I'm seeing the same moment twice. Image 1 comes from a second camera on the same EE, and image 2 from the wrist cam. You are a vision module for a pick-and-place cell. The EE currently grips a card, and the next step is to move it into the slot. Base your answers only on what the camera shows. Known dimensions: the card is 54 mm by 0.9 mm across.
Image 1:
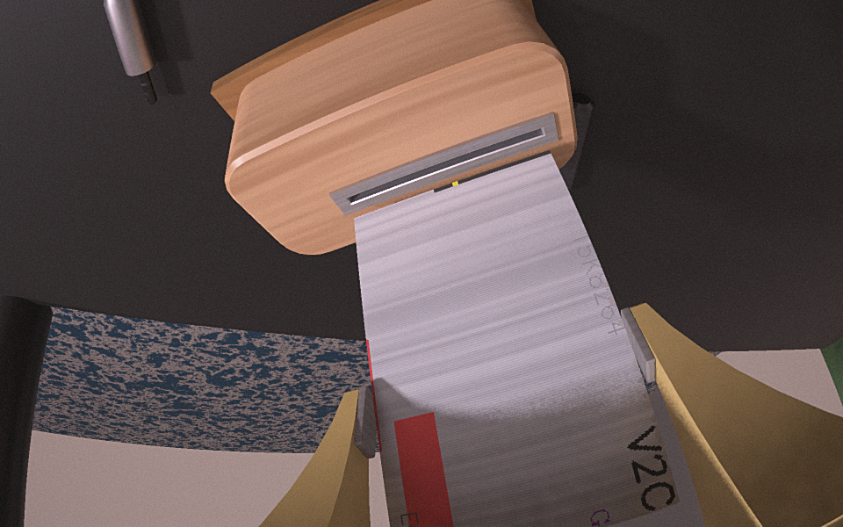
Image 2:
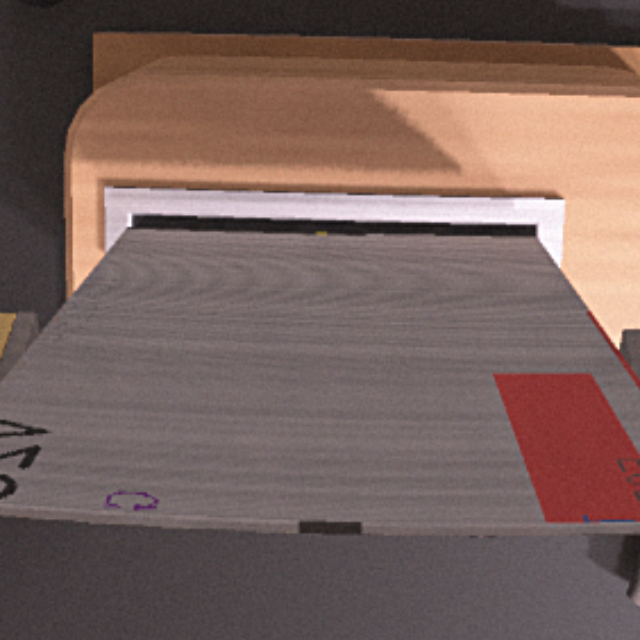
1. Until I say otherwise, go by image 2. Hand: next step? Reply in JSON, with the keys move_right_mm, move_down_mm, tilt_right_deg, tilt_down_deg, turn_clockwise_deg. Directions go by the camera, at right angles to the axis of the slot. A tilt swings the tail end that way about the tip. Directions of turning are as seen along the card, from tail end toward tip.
{"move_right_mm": 0.1, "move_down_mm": 0.5, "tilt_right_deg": 0, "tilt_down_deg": 0, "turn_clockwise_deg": 0}
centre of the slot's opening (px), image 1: [444, 166]
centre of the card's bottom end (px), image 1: [449, 184]
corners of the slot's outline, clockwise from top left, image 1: [347, 198], [542, 128], [544, 135], [351, 204]
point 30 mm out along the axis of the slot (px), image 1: [469, 258]
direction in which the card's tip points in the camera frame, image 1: [-0.15, -0.83, 0.55]
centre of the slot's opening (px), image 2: [333, 229]
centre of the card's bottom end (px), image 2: [332, 236]
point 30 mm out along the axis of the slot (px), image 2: [330, 286]
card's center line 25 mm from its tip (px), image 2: [330, 284]
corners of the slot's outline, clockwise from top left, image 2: [130, 214], [537, 225], [536, 243], [131, 232]
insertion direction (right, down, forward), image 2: [0.03, -0.13, 0.99]
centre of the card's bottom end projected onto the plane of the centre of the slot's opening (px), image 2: [333, 225]
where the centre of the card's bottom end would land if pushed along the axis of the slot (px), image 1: [445, 167]
